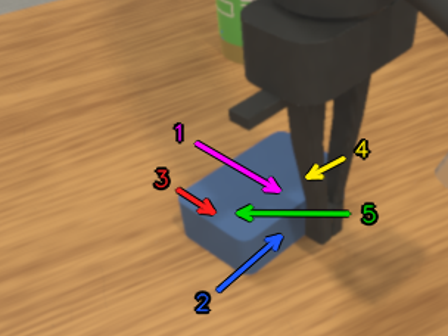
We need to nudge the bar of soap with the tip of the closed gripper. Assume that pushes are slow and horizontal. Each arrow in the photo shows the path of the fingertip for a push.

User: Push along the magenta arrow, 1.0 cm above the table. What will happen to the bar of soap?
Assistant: It slides, and turns clockwise by about 15° (seen from above).
